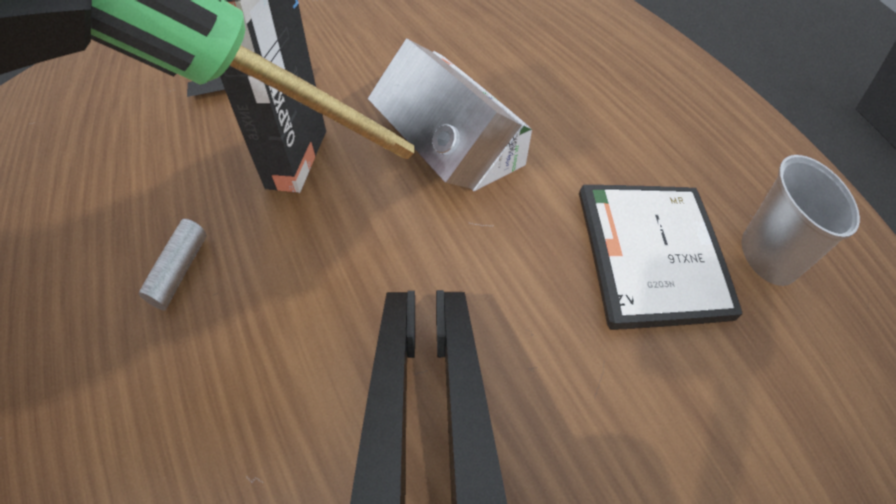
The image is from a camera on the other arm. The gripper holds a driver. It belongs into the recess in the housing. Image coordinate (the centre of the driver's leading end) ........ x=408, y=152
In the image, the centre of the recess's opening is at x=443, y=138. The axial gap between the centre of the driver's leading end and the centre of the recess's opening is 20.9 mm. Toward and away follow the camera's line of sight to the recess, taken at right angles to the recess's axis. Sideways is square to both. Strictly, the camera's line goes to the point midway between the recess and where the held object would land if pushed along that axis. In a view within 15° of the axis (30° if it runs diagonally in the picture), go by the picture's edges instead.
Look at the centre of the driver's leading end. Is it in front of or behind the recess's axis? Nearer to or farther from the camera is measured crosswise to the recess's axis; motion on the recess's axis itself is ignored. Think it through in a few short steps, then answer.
Tip at x=408, y=152, recess at x=443, y=138
Gap along the axis ≈ 20.9 mm
Pushed straight in, it lands at x=445, y=162
Its miss has a component of 9.0 px toward the viewer
Scale that way ≈ 1.94 px/mm
Offset = 9.0 / 1.94 = 4.6 mm
Answer: In front

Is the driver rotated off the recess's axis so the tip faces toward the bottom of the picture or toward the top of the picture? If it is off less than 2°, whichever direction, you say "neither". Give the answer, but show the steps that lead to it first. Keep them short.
Tip at x=408, y=152
50 mm back along its center line: x=298, y=89
If it were straight, that would be at x=291, y=121
The difference has a component of 32.6 px toward the top of the picture
At about 3.48 px/mm, that's 32.6 / 3.48 = 9.4 mm
Its back end leans asin(9.4 / 50) = 11° that way, so its tip points toward the bottom of the picture
Answer: Down

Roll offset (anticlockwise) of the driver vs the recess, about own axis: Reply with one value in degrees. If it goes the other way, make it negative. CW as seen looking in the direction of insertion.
-4

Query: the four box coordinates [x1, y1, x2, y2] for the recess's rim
[437, 130, 449, 146]

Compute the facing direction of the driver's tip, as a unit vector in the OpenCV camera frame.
[0.58, 0.23, 0.78]
